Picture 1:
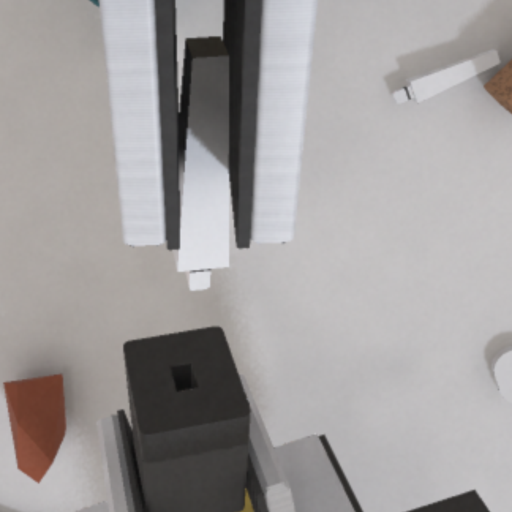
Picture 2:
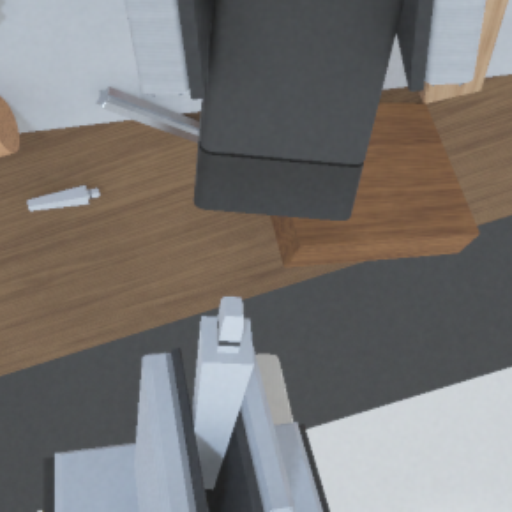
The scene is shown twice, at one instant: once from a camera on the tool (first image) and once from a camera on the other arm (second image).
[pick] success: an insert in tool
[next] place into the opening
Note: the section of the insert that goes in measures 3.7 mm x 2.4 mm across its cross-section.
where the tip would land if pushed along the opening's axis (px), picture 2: (255, 170)
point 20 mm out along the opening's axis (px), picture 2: (246, 303)
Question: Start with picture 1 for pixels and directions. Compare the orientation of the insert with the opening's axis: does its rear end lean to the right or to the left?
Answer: right
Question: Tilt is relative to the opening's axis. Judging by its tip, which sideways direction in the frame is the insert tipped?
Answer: Left
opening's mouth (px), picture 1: (183, 376)
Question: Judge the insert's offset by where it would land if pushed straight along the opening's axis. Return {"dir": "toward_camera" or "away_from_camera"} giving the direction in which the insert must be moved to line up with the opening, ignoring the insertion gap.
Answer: {"dir": "away_from_camera"}
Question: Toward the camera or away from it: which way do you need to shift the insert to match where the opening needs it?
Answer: Away
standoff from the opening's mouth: 19 mm
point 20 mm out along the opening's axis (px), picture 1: (180, 268)
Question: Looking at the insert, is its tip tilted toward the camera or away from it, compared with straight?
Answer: away
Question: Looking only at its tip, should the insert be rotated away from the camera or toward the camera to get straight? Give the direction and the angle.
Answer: Toward the camera, 2°
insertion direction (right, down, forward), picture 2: [0.14, -0.84, -0.52]
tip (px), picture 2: (233, 306)
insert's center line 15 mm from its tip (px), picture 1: (201, 178)
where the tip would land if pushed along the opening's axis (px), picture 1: (197, 383)
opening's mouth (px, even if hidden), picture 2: (270, 162)
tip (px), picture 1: (196, 281)
